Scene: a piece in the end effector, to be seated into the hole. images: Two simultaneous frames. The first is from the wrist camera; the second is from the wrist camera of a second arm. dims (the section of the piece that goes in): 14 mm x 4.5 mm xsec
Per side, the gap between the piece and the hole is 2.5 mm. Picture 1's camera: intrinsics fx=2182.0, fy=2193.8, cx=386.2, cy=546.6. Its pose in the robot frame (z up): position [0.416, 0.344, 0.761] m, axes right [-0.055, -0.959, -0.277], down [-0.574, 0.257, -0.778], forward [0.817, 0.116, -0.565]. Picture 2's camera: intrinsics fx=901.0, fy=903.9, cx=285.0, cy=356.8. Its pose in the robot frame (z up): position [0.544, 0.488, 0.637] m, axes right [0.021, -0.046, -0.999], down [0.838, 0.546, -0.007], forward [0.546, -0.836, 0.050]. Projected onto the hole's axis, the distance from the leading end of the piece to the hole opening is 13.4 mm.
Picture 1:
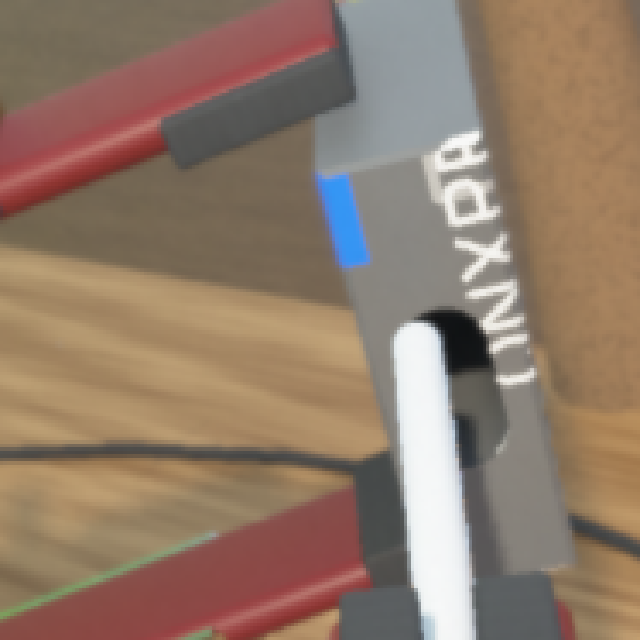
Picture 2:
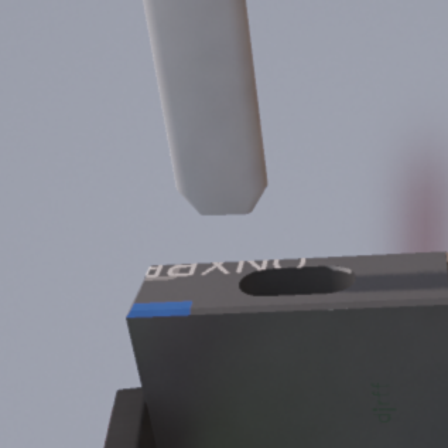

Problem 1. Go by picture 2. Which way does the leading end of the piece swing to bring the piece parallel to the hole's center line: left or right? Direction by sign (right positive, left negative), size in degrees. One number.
0.0
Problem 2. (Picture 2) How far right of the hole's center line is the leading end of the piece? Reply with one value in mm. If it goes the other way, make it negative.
-9.6
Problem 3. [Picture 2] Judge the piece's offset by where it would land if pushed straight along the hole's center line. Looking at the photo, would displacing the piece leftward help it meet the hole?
No
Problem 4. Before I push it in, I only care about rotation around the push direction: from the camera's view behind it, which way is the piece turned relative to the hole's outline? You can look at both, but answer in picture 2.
Clockwise
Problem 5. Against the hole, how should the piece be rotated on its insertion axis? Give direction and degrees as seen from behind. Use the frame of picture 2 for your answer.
Anticlockwise 4.6°
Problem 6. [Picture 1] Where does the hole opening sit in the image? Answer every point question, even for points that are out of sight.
(454, 389)
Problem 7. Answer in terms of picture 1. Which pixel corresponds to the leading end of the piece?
(422, 371)
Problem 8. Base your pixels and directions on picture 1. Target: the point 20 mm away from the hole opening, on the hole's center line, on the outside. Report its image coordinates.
(466, 482)
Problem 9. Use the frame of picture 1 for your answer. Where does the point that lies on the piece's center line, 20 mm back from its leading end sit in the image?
(432, 470)
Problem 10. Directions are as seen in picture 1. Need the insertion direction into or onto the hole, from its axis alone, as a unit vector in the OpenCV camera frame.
[-0.03, -0.51, 0.86]
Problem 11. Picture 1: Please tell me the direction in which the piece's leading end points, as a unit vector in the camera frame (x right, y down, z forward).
[-0.03, -0.51, 0.86]
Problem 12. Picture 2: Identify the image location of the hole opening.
(296, 280)
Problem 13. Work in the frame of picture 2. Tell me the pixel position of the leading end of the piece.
(225, 211)
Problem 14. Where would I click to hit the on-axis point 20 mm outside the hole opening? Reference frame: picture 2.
(284, 161)
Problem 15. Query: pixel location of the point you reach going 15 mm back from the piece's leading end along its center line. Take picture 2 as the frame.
(211, 114)
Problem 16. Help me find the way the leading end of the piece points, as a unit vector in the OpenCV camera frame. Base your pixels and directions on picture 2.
[0.10, 0.84, 0.54]
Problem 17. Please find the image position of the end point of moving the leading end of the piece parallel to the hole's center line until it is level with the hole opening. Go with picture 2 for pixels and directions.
(237, 289)
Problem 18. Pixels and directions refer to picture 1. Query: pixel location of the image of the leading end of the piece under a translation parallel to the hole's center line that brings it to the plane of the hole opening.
(416, 313)
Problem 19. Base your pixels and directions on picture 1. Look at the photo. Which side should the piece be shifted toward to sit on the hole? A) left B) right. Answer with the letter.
B
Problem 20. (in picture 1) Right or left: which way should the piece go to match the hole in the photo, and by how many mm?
Right, 3.0 mm
